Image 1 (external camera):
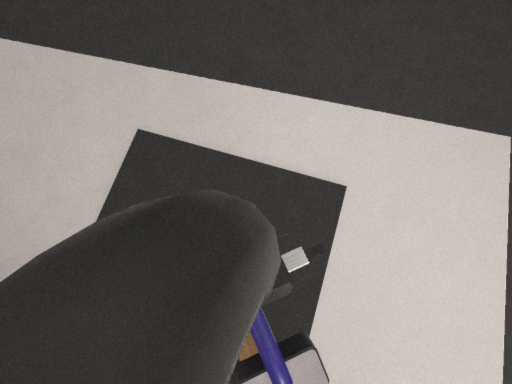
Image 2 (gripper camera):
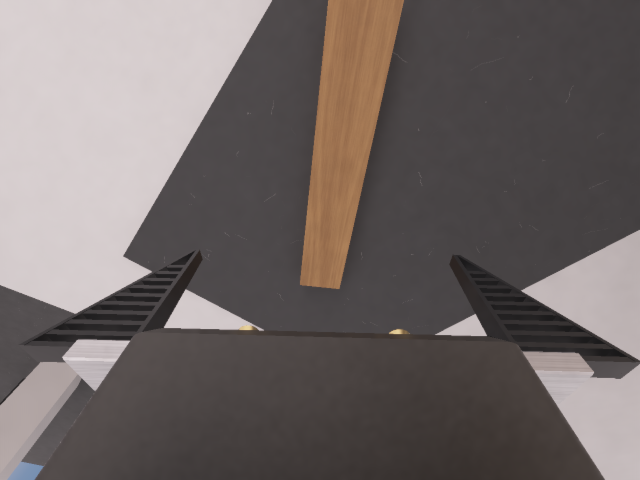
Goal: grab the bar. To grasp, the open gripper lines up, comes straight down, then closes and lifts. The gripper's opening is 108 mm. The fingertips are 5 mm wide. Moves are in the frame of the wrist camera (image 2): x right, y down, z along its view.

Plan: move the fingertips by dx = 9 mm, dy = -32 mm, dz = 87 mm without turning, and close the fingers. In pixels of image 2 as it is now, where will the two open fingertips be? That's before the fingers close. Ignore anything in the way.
[264, 205] and [406, 208]

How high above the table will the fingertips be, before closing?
7 mm

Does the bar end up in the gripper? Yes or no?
Yes

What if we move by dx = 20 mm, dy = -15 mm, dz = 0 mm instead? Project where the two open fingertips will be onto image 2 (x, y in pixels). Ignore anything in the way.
[245, 220] and [496, 225]

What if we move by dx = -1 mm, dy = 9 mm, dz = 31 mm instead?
[225, 267] and [421, 272]
